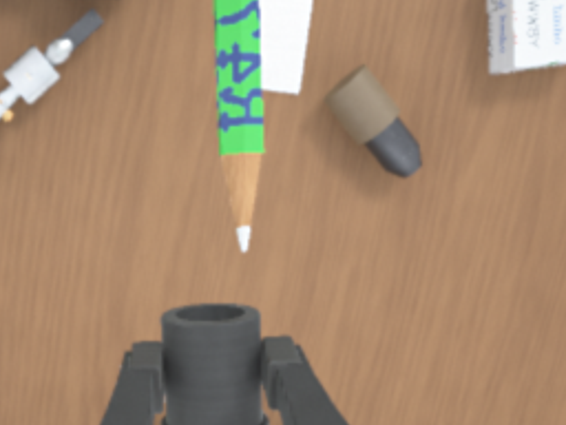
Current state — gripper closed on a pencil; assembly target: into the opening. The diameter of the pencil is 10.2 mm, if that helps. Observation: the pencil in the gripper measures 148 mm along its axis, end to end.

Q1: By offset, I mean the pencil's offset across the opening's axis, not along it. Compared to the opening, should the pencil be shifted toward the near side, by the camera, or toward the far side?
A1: Toward the near side, 7 mm.

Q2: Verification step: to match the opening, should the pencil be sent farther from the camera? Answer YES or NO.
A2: NO

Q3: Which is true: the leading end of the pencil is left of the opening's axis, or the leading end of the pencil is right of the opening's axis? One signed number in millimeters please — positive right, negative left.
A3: 8

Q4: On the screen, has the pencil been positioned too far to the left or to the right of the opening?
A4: It has been positioned too far to the right.

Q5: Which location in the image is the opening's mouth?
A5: [210, 313]

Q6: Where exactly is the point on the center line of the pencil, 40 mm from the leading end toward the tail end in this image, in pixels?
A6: [238, 58]

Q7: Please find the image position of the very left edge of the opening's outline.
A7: [174, 314]

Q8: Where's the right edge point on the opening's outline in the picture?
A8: [245, 311]

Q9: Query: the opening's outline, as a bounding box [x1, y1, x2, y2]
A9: [174, 305, 245, 321]

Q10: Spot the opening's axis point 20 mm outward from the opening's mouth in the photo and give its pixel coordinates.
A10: [206, 219]

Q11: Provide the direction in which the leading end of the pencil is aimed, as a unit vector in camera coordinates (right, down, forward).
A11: [0.06, 0.97, 0.22]

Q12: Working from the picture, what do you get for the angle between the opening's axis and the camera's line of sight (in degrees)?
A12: 77°

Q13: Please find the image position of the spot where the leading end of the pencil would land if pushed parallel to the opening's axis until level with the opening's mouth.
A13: [245, 304]
